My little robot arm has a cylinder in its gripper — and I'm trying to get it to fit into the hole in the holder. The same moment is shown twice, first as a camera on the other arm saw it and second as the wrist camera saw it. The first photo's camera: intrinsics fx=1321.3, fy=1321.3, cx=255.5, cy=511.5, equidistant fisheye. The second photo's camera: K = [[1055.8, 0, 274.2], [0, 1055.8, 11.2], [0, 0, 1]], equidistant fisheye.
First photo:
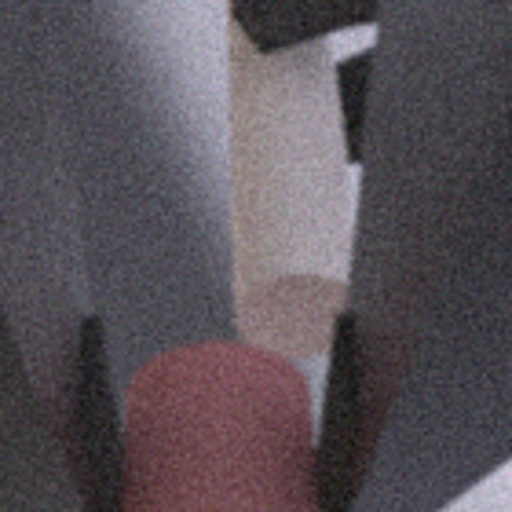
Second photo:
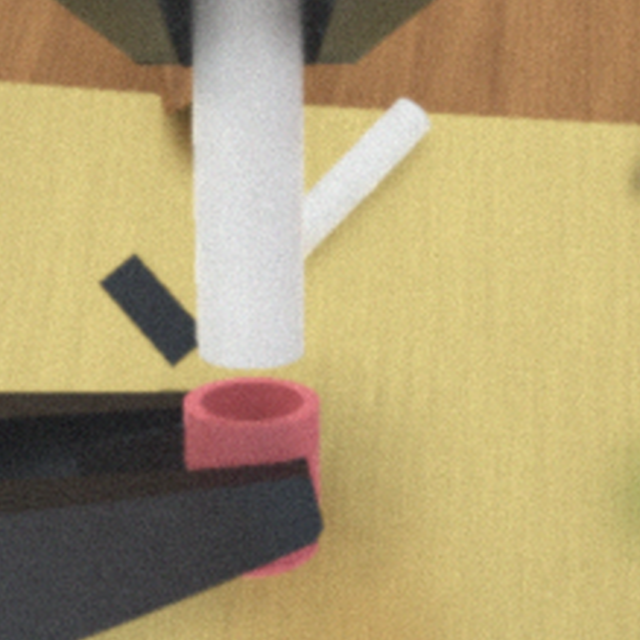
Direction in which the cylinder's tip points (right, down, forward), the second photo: [0.01, 1.00, 0.02]
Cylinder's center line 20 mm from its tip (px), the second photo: [249, 199]
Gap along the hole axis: 10.6 mm
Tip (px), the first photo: [300, 317]
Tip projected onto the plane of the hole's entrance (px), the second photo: [252, 425]
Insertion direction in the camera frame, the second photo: [0.01, 1.00, 0.02]
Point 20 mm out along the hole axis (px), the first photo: [217, 258]
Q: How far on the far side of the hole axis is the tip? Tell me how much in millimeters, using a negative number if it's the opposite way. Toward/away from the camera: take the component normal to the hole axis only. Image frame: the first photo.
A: -0.3
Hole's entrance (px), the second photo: [252, 400]
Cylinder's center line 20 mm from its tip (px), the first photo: [290, 188]
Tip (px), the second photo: [251, 350]
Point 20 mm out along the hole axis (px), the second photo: [250, 263]
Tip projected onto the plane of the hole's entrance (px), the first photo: [305, 396]
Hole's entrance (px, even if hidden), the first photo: [219, 401]
